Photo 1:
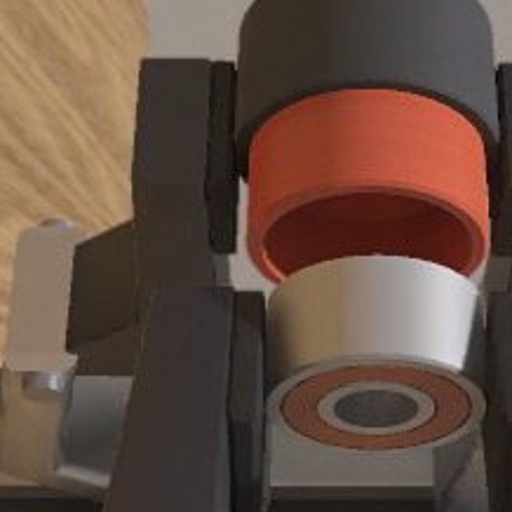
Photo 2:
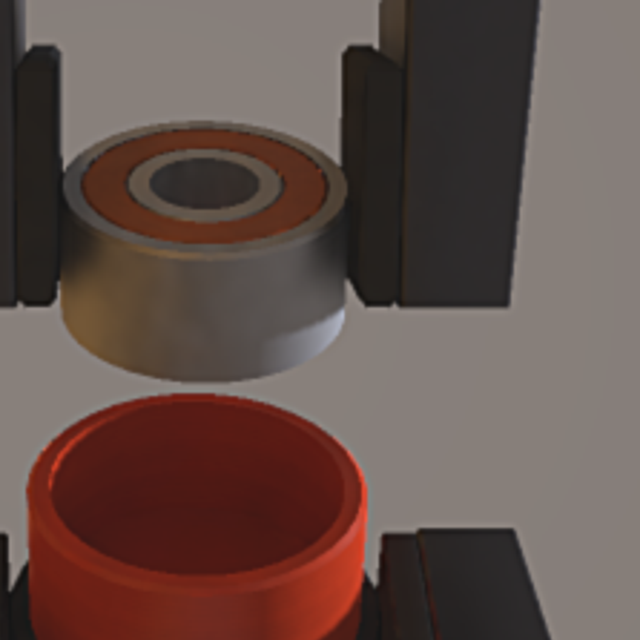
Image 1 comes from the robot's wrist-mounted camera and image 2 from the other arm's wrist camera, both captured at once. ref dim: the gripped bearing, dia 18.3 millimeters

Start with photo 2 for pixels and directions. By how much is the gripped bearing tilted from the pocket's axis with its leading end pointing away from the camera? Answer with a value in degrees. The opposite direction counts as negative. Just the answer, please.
0
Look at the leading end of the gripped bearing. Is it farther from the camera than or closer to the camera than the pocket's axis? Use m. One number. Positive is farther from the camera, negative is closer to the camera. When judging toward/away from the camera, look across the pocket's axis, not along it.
0.0061
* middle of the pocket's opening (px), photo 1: (367, 250)
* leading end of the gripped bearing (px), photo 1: (375, 311)
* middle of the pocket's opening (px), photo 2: (196, 483)
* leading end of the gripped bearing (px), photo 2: (202, 305)
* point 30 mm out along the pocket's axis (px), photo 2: (205, 55)
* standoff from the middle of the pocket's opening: 0.0097 m
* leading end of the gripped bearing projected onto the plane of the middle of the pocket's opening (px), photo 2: (199, 429)
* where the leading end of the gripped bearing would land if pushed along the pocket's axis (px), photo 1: (373, 213)
